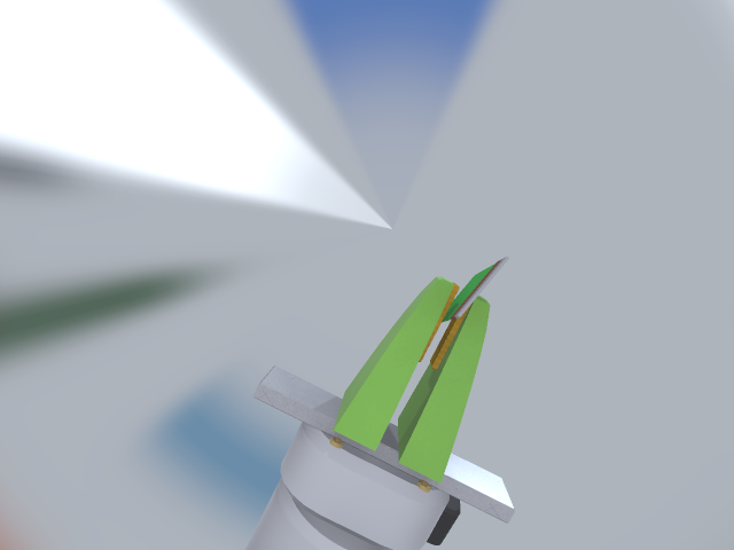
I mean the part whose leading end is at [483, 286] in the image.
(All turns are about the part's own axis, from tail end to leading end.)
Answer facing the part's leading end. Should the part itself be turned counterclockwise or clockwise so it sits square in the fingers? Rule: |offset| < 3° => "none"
Counterclockwise
